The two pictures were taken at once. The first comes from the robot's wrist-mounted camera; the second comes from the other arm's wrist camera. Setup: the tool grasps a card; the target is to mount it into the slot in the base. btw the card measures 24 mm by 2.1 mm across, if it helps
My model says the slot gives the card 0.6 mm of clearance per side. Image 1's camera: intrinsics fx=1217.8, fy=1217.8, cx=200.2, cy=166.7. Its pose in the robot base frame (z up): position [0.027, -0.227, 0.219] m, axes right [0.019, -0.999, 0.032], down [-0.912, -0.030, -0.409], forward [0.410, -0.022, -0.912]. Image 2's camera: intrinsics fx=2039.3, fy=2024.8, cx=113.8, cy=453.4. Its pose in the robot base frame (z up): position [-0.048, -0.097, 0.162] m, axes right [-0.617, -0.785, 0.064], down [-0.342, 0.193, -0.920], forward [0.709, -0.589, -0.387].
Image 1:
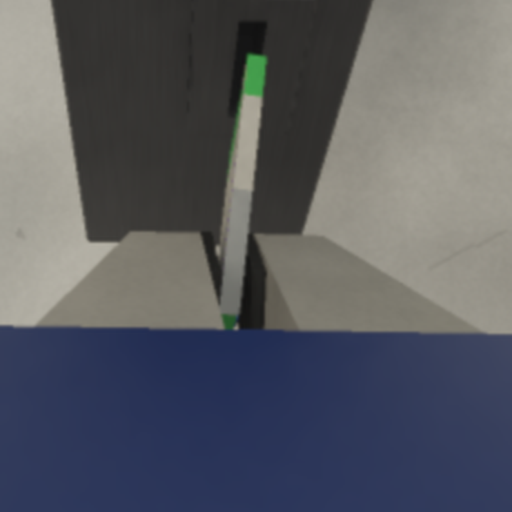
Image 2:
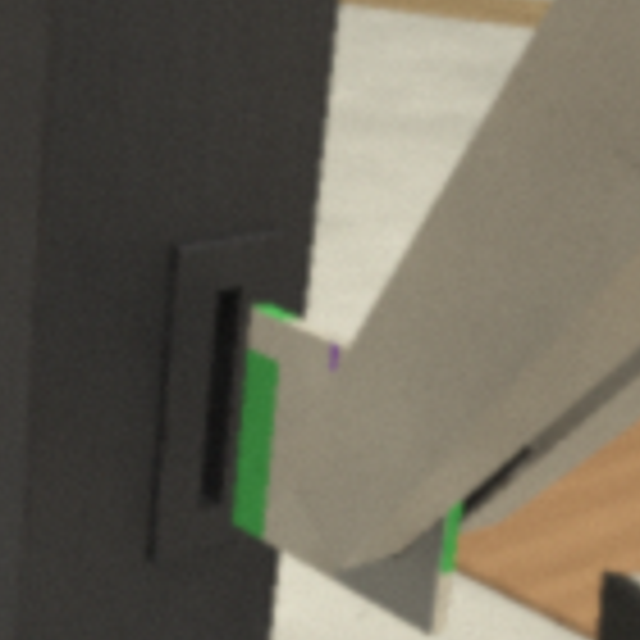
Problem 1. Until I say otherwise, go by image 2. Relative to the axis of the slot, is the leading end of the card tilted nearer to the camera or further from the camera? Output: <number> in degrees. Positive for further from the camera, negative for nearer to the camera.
6.1
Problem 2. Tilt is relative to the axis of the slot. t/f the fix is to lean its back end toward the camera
false
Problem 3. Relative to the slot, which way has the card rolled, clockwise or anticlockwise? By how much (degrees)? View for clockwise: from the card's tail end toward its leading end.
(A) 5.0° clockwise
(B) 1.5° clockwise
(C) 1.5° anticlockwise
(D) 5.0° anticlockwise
B
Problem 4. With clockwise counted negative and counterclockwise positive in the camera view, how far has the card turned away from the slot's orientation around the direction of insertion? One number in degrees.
-1.5°
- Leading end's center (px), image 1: (247, 105)
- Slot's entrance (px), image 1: (246, 73)
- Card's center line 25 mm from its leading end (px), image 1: (226, 292)
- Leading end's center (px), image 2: (249, 415)
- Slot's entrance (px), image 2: (219, 400)
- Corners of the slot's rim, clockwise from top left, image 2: (217, 291), (242, 286), (221, 504), (198, 511)
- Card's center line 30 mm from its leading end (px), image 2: (439, 511)
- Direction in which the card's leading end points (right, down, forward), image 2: [-0.54, -0.32, 0.78]
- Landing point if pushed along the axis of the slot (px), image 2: (221, 401)
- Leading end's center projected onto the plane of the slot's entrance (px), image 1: (247, 73)
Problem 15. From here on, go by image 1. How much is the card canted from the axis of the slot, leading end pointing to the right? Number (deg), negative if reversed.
5.3
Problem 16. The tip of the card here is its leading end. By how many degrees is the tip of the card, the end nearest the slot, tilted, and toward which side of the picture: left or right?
5.3° to the right
